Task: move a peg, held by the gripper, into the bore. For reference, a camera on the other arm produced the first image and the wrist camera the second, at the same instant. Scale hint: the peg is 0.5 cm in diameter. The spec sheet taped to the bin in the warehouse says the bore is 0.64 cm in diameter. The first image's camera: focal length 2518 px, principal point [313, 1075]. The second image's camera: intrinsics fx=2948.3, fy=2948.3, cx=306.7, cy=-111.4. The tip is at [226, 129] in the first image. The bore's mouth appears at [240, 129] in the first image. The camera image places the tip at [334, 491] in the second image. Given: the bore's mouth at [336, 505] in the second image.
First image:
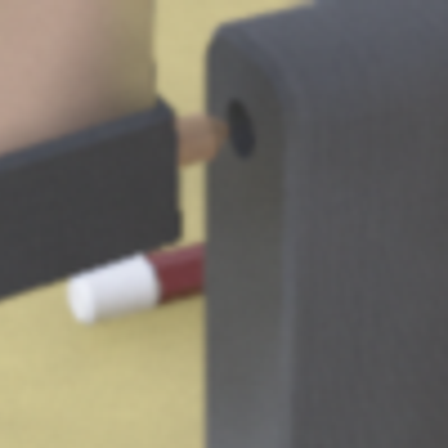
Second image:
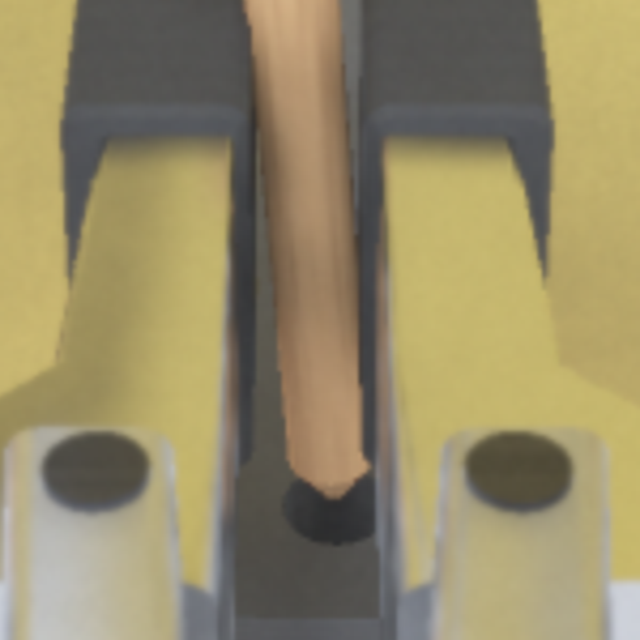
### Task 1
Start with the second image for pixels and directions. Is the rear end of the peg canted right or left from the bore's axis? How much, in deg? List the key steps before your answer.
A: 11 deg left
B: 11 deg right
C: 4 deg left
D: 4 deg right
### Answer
Tip at [334, 491]
30 mm back along its center line: [299, 90]
If it were straight, that would be at [337, 88]
The difference has a component of 37.8 px left
At about 18.57 px/mm, that's 37.8 / 18.57 = 2.0 mm
Its rear end leans asin(2.0 / 30) = 4° that way, so its tip points right
So: C

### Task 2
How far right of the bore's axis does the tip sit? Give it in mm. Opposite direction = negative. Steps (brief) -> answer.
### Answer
Tip at [334, 491], bore at [336, 505]
Gap along the axis ≈ 1.7 mm
Pushed straight in, it lands at [334, 512]
Its miss has a component of 1.9 px left
Scale that way ≈ 16.71 px/mm
Offset = 1.9 / 16.71 = 0.1 mm
So: -0.1
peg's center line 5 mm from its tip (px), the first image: [187, 140]
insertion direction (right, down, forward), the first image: [0.87, -0.35, 0.35]
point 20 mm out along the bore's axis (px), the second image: [338, 249]
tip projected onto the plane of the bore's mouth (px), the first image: [240, 125]
